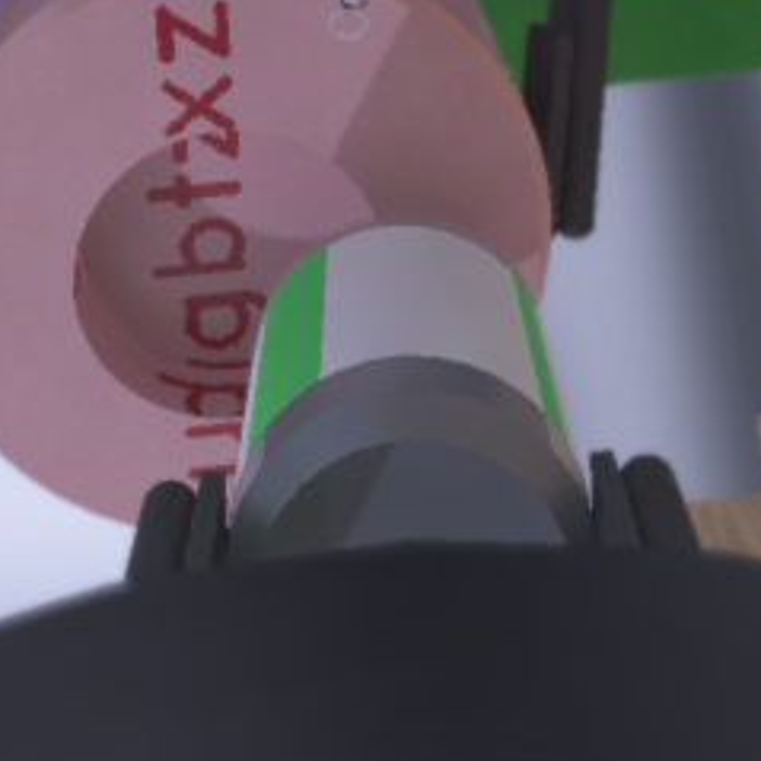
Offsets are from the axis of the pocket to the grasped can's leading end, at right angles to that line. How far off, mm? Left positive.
-14.1 mm

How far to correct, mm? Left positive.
14.1 mm

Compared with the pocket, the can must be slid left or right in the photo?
Left

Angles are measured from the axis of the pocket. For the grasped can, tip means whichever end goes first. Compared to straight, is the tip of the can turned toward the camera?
No

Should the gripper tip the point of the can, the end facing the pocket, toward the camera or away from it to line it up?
Toward the camera

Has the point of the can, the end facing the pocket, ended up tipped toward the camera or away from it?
Away from it

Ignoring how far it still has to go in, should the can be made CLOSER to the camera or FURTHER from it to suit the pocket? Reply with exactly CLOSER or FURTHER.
CLOSER

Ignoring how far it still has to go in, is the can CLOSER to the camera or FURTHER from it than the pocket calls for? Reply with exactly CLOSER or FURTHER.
FURTHER

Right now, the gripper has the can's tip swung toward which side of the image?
Right

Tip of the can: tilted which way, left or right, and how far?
4.9° to the right
